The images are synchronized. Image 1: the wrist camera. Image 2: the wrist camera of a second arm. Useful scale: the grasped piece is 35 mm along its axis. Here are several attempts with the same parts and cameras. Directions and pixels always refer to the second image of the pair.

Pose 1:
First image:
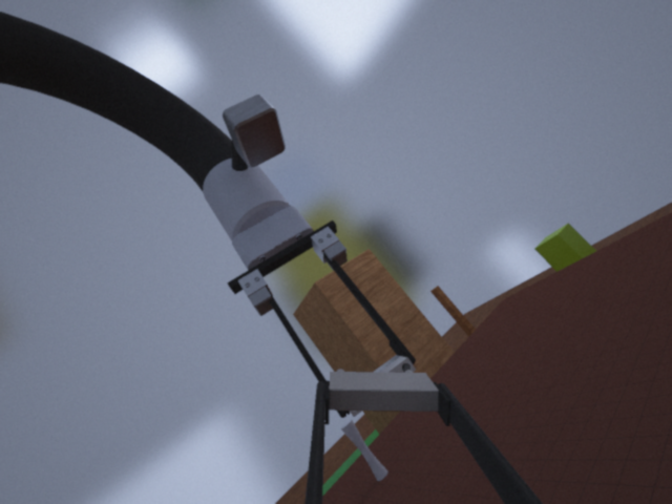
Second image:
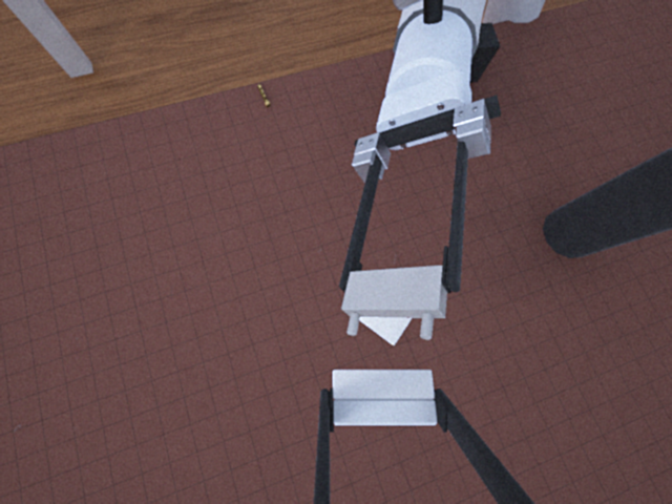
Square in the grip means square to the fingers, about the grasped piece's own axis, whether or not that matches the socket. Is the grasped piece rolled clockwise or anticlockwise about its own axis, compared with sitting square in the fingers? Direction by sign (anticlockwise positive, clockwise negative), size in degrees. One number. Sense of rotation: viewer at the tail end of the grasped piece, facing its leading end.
0
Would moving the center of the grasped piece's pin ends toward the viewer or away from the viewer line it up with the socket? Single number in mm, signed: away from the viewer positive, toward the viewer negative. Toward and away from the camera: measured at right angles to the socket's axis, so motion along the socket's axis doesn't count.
12.2
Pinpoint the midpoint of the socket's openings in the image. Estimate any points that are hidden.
(381, 370)

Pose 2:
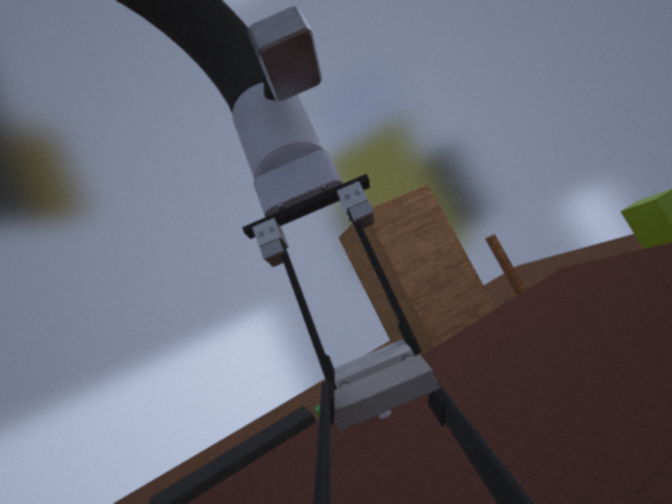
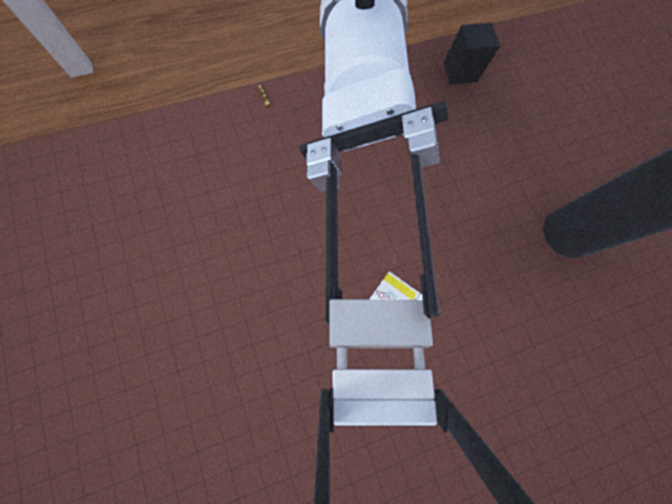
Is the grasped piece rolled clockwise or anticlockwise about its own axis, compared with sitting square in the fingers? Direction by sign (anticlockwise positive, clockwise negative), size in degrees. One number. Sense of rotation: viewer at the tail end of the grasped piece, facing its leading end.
24
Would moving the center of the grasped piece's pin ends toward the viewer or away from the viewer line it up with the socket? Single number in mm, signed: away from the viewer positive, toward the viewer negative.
0.0
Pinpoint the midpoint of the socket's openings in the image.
(381, 370)

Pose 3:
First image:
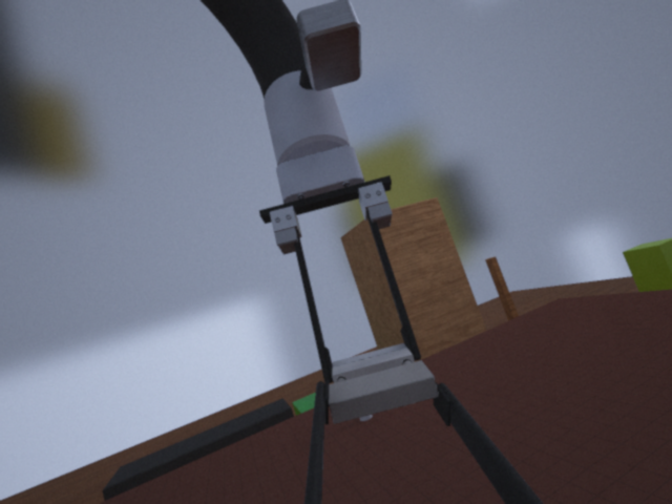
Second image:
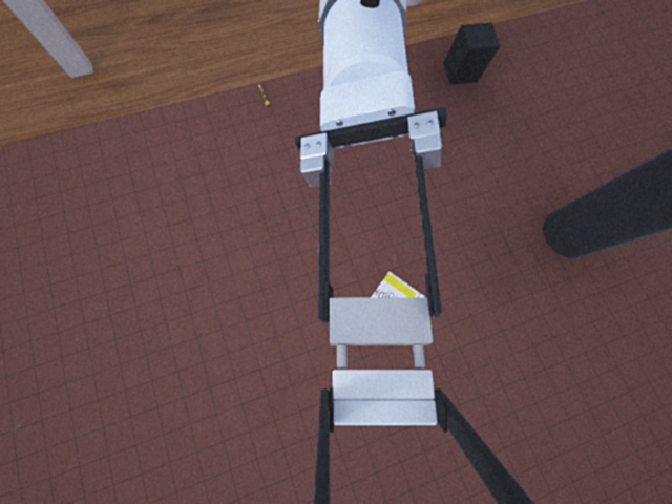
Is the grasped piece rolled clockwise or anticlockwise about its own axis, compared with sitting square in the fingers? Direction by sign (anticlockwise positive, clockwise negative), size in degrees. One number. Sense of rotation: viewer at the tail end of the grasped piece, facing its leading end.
16
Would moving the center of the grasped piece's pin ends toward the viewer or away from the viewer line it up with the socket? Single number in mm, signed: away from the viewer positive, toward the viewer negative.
0.0
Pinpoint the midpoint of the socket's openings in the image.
(381, 370)

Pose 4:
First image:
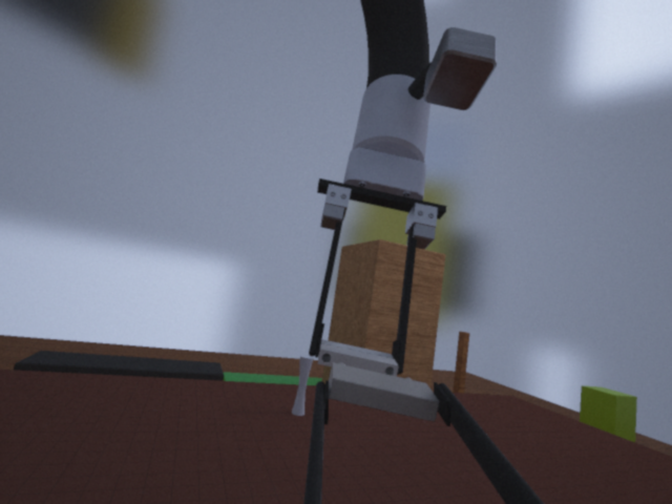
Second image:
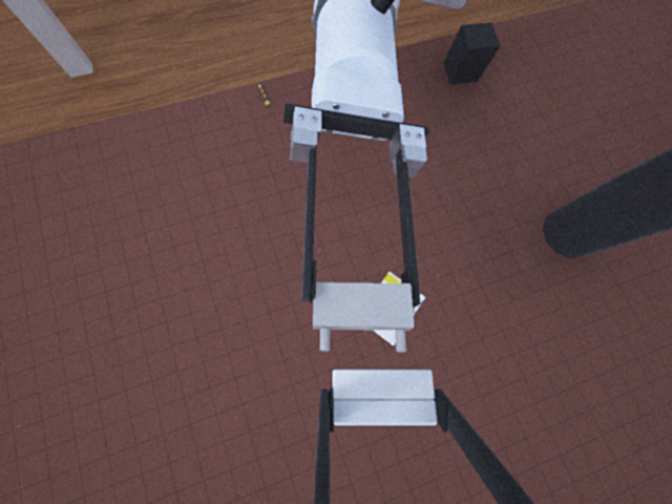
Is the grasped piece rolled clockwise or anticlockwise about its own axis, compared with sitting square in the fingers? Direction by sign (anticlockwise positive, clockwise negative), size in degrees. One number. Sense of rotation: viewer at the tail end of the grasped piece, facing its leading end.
-12
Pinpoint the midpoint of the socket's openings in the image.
(381, 370)
